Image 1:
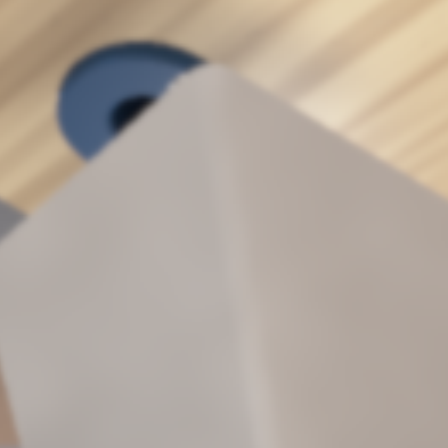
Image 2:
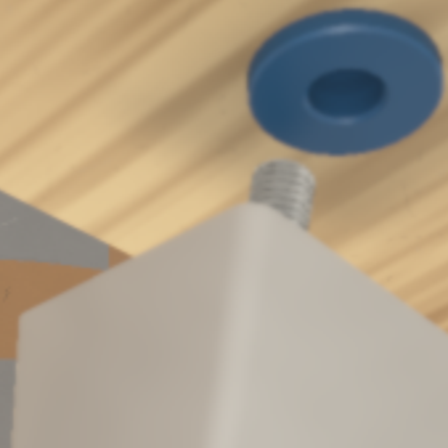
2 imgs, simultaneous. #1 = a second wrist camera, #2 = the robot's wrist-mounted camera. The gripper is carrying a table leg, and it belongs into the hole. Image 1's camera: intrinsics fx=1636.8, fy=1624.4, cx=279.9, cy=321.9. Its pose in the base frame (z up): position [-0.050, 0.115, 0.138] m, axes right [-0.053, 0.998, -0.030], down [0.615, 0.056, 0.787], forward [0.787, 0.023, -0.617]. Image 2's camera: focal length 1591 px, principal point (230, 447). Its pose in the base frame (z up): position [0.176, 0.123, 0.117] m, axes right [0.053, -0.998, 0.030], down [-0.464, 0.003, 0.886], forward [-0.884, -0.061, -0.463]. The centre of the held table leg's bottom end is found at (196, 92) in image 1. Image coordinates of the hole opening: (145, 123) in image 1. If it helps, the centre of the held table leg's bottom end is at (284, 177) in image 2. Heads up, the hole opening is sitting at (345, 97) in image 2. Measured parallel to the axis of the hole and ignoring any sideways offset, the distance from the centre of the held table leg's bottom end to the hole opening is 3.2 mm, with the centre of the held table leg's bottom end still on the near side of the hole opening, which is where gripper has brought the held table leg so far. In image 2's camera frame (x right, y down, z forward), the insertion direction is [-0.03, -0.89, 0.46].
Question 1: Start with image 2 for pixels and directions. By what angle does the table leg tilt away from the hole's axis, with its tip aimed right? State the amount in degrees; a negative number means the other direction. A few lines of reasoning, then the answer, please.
Tip at (284, 177)
20 mm back along its center line: (254, 360)
If it were straight, that would be at (294, 363)
The difference has a component of 40.0 px left
At about 11.48 px/mm, that's 40.0 / 11.48 = 3.5 mm
Its back end leans asin(3.5 / 20) = 10° that way, so its tip points right
Final answer: 10
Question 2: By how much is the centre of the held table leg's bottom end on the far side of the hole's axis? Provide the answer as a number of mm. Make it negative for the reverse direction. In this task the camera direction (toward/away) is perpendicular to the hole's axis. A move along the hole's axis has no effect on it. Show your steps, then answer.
Image 2: tip at (284, 177), hole at (345, 97)
Image 1: tip at (196, 92), hole at (145, 123)
Let g be the gap along the axis, d the offset away from image 2's camera, and s the offset to the right in image 2
s ≈ -6.1 mm
In image 2 it looks 6.7 mm out along the axis: 0.77 g + 0.64 d + 0.02 s = 6.7
In image 1 it looks -3.5 mm out along the axis: 0.71 g - 0.68 d + 0.16 s = -3.5
Solving: g = 3.1 mm, d = 6.9 mm
Final answer: 6.9
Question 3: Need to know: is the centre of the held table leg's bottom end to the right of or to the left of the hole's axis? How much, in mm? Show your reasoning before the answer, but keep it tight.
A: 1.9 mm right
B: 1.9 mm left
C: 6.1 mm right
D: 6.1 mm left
Tip at (284, 177), hole at (345, 97)
Gap along the axis ≈ 3.2 mm
Pushed straight in, it lands at (282, 150)
Its miss has a component of 66.7 px left
Scale that way ≈ 10.92 px/mm
Offset = 66.7 / 10.92 = 6.1 mm
Final answer: D
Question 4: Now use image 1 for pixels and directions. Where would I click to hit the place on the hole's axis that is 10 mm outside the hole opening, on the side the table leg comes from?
(137, 198)
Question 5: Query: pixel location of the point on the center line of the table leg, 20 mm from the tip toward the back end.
(222, 253)
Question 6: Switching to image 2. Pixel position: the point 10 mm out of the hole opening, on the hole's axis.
(353, 187)
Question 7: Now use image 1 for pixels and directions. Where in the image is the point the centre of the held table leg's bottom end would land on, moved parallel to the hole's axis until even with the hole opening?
(198, 69)
